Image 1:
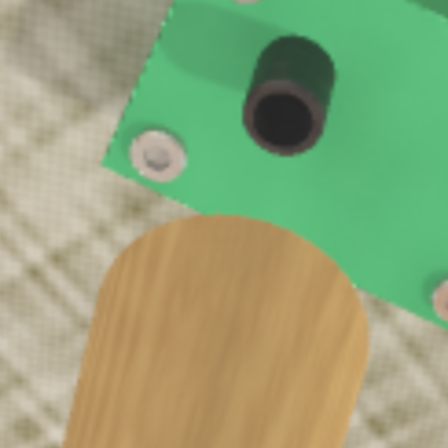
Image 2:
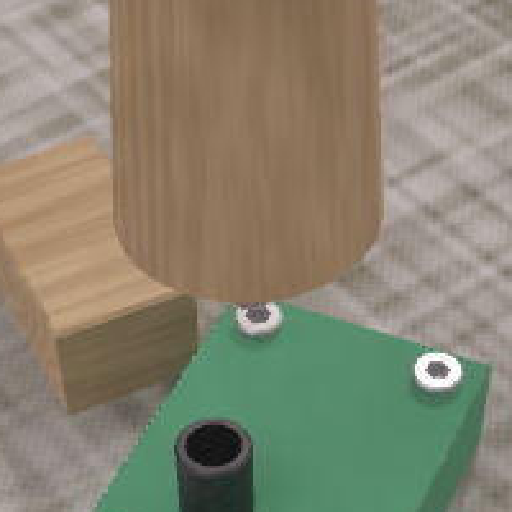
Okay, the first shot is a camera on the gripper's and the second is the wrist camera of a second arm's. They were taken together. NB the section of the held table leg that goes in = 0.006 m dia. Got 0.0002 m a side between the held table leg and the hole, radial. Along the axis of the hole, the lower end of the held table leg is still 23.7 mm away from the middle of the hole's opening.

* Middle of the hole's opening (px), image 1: (282, 120)
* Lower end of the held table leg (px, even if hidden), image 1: (248, 274)
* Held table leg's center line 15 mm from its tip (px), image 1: (225, 362)
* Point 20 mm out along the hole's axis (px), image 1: (256, 214)
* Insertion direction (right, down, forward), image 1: [0.06, -0.65, 0.76]
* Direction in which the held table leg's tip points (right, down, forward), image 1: [0.06, -0.65, 0.76]
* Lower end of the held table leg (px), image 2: (250, 290)
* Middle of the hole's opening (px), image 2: (213, 445)
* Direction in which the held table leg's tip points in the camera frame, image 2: [0.04, 0.58, 0.82]
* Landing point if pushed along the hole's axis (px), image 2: (254, 446)
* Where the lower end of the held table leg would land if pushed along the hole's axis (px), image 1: (280, 158)
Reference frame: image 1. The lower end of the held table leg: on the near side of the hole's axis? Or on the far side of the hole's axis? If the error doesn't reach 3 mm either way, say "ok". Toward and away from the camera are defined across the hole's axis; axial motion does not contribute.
Far side
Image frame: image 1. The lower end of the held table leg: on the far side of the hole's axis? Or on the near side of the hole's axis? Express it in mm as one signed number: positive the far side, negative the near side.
4.5
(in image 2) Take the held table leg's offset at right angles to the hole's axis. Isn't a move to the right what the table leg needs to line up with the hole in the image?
No
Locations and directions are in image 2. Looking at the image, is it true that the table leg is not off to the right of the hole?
No
